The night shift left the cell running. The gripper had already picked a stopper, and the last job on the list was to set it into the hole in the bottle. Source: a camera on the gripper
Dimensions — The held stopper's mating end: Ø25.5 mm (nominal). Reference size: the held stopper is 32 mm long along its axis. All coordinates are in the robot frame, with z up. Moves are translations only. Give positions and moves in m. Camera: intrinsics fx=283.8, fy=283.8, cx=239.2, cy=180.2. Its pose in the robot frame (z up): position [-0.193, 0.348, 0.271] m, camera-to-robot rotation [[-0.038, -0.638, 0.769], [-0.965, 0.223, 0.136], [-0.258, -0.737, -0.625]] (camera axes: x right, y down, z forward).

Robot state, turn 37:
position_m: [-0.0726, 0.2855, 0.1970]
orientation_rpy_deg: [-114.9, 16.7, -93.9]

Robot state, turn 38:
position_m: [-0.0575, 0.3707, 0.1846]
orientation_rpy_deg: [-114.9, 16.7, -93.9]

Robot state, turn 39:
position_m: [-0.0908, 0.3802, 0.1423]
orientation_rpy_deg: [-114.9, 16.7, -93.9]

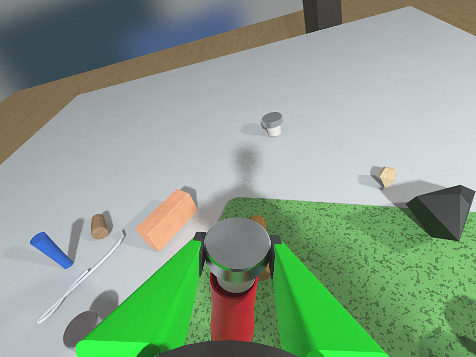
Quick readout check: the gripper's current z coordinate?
0.1423
